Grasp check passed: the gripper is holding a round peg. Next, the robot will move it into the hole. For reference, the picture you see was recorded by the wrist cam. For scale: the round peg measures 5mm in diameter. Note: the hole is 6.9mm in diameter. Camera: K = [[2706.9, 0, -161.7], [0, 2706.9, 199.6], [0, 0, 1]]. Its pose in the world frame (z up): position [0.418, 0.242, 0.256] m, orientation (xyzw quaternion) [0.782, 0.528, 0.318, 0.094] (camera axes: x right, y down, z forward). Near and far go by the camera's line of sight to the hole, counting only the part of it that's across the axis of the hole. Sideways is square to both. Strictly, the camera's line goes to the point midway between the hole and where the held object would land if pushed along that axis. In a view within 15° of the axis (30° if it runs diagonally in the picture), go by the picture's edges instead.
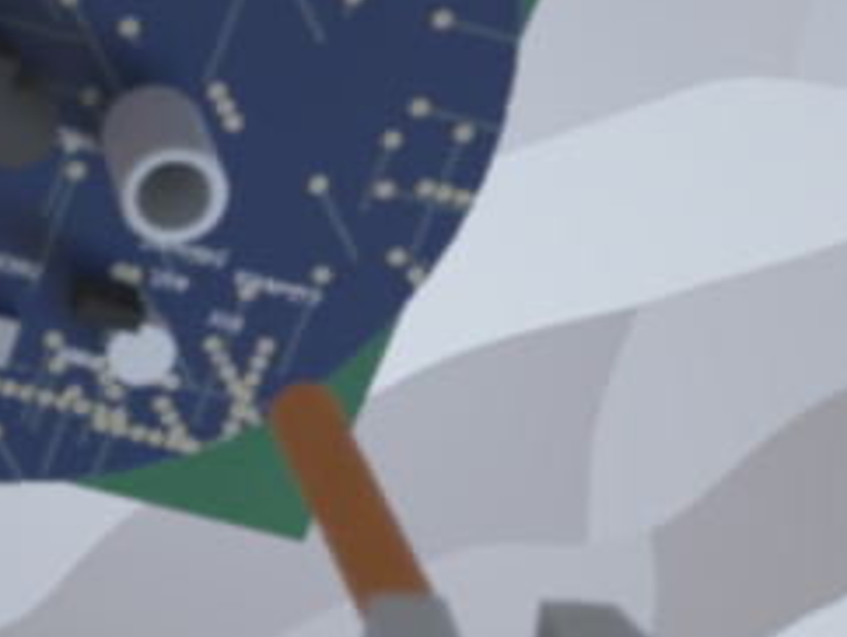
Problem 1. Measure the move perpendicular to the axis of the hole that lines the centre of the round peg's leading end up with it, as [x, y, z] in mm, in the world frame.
[2.8, -3.5, -0.6]
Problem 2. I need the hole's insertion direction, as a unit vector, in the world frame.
[0.21, 0.32, -0.92]
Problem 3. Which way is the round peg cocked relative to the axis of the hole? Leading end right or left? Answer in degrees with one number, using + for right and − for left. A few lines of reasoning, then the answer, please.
Leading end at (303, 413)
20 mm back along its center line: (377, 563)
If it were straight, that would be at (360, 563)
The difference has a component of 15.3 px right
At about 15.55 px/mm, that's 15.3 / 15.55 = 1.0 mm
Its back end leans asin(1.0 / 20) = 3° that way, so its leading end points left
=> -3
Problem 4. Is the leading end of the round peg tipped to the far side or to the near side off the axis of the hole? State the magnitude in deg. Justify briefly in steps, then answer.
Leading end at (303, 413)
20 mm back along its center line: (377, 563)
If it were straight, that would be at (360, 563)
The difference has a component of 5.2 px to the far side
At about 12.91 px/mm, that's 5.2 / 12.91 = 0.4 mm
Its back end leans asin(0.4 / 20) = 1° that way, so its leading end points to the near side
=> Near side, 1°
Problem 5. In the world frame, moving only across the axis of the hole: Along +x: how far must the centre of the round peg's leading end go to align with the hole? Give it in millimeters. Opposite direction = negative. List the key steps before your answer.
Move right ≈ -3.8 mm, along [-0.11, 0.95, 0.31]
Move to the far side ≈ 2.5 mm, along [0.97, 0.03, 0.24]
x: -3.8 × -0.11 + 2.5 × 0.97 = 2.8 mm
=> 2.8
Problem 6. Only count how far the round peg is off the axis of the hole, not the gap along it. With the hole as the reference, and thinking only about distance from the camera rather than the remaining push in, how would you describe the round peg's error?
Closer to the camera than the target
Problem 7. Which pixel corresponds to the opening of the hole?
(173, 196)
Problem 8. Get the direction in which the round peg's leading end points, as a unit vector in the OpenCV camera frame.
[-0.08, -0.42, 0.91]
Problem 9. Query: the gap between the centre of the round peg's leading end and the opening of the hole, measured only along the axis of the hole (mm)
45.4 mm
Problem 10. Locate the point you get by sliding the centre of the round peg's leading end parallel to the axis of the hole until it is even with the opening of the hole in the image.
(206, 157)
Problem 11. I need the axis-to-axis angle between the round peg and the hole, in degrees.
3°
